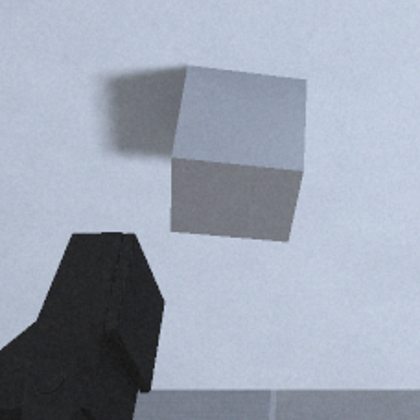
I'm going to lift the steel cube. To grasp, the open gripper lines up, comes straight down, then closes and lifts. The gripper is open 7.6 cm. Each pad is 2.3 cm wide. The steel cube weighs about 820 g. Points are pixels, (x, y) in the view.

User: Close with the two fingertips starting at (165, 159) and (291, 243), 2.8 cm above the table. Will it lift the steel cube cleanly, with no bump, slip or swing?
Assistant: No.
